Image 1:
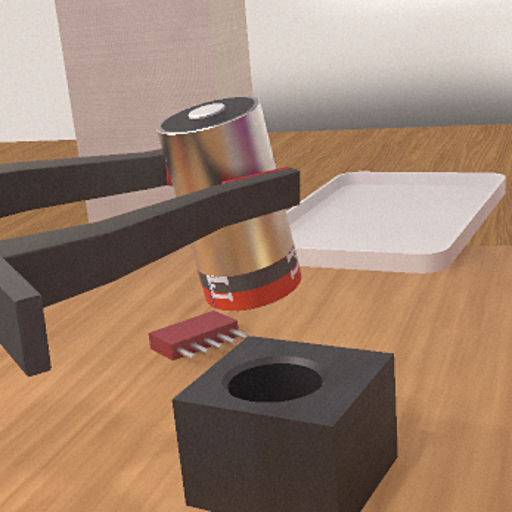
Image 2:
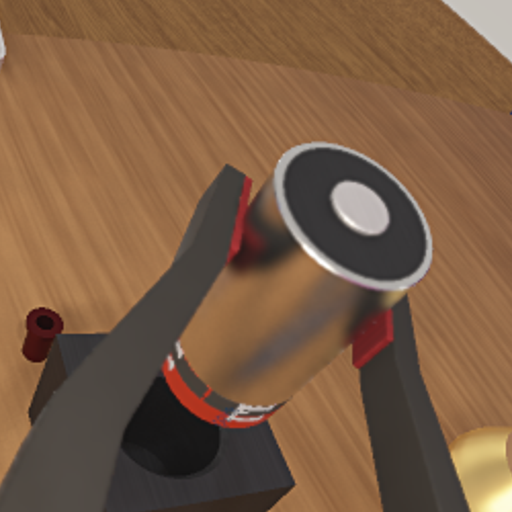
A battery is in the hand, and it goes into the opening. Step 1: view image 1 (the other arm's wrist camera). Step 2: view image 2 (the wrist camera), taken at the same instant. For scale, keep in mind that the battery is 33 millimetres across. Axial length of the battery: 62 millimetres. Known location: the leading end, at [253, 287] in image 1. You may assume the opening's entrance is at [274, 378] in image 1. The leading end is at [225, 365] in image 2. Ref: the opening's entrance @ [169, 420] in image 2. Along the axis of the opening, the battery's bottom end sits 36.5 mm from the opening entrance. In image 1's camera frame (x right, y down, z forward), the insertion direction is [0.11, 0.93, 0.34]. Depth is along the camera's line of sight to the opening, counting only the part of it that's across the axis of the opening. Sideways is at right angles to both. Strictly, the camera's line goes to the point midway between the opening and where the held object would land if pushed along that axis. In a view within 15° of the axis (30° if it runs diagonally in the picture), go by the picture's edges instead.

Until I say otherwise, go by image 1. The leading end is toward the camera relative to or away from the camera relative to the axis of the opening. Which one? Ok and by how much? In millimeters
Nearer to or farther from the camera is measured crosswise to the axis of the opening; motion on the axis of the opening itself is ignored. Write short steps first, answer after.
Image 1: leading end at [253, 287], opening at [274, 378]
Image 2: leading end at [225, 365], opening at [169, 420]
Let g be the gap along the axis, d the offset away from image 1's camera, and s the offset to the right in image 1
s ≈ -4.3 mm
In image 1 it looks 30.8 mm out along the axis: 0.9 g + 0.43 d = 30.8
In image 2 it looks 3.6 mm across the axis (right is positive): -0.97 d + 0.25 s = 3.6
Solving: g = 36.5 mm, d = -4.8 mm
Final answer: toward, 4.8 mm

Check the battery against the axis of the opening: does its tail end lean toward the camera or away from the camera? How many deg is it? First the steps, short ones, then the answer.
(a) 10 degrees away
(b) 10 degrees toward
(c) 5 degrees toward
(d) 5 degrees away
If it were straight, the battery would be seen about 70° from end-on
It's seen about 65° from end-on
Its tail end leans 70 - 65 = 5° toward the camera, so its leading end points away from the camera
Final answer: c

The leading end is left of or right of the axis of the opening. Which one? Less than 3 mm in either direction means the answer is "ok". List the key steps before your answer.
Leading end at [253, 287], opening at [274, 378]
Gap along the axis ≈ 36.5 mm
Pushed straight in, it lands at [262, 385]
Its miss has a component of 12.3 px left
Scale that way ≈ 2.85 px/mm
Offset = 12.3 / 2.85 = 4.3 mm
Final answer: left

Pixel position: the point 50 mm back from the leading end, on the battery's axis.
[216, 147]

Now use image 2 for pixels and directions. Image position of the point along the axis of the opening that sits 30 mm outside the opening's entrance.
[211, 359]

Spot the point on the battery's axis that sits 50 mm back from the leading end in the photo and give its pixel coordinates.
[327, 245]

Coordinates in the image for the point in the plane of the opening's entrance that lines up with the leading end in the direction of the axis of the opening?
[172, 440]

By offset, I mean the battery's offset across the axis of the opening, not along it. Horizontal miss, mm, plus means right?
3.7 mm

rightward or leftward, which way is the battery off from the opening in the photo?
rightward
